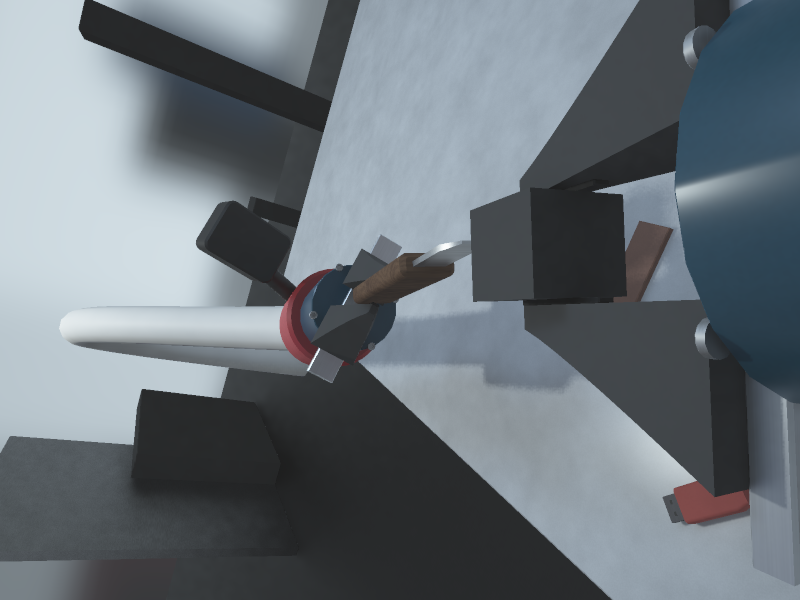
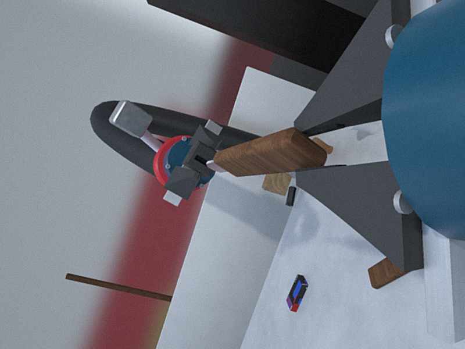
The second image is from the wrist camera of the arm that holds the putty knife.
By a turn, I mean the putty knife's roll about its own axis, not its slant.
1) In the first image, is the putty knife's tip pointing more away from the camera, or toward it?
toward

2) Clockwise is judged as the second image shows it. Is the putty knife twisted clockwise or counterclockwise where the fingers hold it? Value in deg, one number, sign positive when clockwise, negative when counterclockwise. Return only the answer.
31
